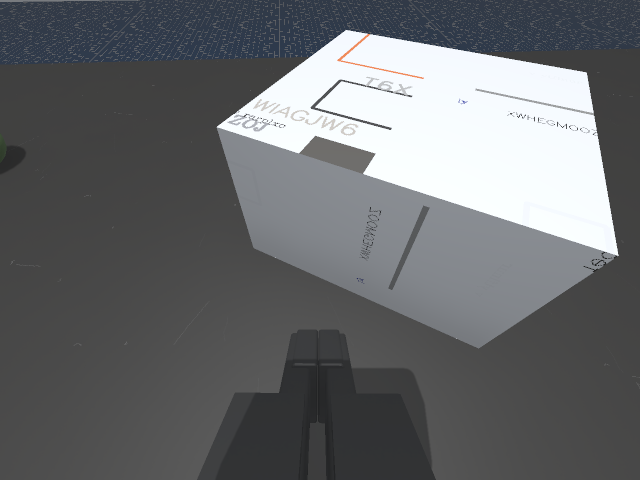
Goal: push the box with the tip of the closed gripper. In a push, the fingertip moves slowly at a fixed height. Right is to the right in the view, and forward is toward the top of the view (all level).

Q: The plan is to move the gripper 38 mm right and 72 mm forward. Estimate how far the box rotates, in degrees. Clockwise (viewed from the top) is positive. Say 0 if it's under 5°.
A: 0
